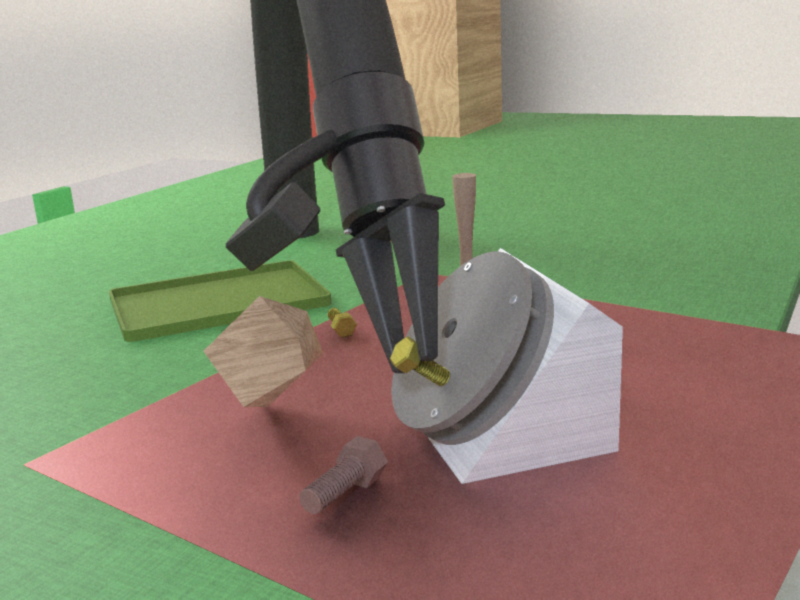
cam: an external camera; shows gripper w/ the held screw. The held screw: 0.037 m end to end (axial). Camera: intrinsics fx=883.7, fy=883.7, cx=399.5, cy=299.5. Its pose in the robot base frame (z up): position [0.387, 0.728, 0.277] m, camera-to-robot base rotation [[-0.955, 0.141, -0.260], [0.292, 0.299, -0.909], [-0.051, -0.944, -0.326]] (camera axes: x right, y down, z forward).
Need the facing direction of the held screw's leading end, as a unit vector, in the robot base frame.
[-0.76, -0.03, -0.65]

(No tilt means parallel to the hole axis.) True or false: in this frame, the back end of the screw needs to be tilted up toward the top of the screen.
False

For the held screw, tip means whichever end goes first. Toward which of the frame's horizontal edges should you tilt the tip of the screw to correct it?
Toward the top edge

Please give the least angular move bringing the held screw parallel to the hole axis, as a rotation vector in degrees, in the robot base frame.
[1, 2, -1]

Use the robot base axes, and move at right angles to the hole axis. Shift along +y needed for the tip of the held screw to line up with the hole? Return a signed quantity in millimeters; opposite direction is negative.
-33.5

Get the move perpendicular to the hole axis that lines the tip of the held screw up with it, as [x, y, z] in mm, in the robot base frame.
[-15.7, -33.5, 19.5]

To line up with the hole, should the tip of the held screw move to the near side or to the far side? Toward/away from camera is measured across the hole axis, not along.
far side

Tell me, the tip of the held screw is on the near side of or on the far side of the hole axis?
near side

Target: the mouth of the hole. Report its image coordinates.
(449, 328)

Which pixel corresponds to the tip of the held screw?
(444, 378)

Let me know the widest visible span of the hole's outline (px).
19 px

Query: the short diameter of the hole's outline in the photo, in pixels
9 px

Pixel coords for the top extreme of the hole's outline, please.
(454, 320)

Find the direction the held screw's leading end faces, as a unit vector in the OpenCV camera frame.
[0.75, 0.50, 0.44]

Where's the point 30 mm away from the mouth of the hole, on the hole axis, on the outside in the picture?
(414, 306)

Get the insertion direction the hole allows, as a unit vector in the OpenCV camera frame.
[0.78, 0.48, 0.41]

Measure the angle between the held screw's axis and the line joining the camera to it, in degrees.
58.9°

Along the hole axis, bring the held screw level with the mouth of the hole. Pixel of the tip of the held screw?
(444, 379)

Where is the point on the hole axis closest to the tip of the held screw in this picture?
(448, 328)

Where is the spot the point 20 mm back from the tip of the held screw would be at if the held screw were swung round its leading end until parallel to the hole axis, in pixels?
(419, 364)

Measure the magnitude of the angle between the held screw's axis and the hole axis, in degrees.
2.6°
